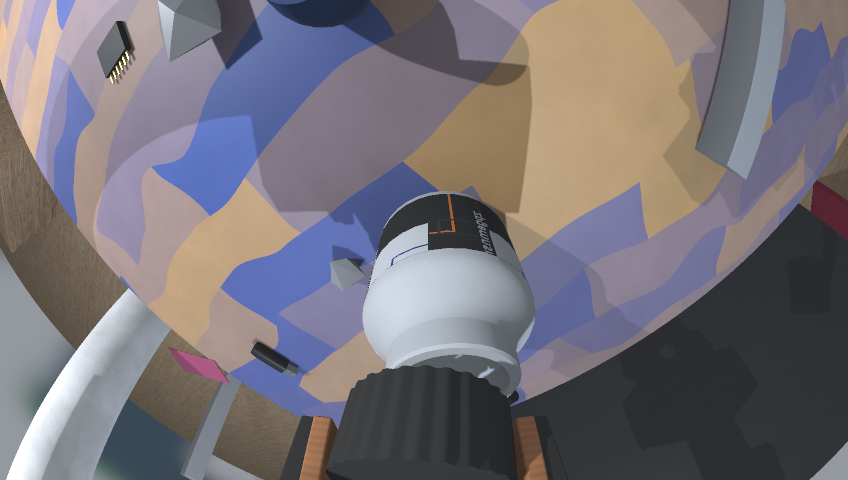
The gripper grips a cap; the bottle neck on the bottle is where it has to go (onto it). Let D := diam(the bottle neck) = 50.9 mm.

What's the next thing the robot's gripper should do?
Tilt the cap's back end 3.8° right and 4.8° farther from the camera, pivoting on its leading end. Move the cap 9.2 mm right and 1.4 mm closer to the camera. Then guide it straight on.
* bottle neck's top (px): [453, 388]
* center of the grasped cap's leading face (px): [428, 415]
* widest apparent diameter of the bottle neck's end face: 133 px
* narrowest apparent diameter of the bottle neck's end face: 68 px
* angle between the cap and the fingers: 5.9°
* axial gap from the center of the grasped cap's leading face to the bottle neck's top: 10.5 mm
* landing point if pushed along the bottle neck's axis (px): [428, 390]
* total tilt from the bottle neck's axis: 6.1°
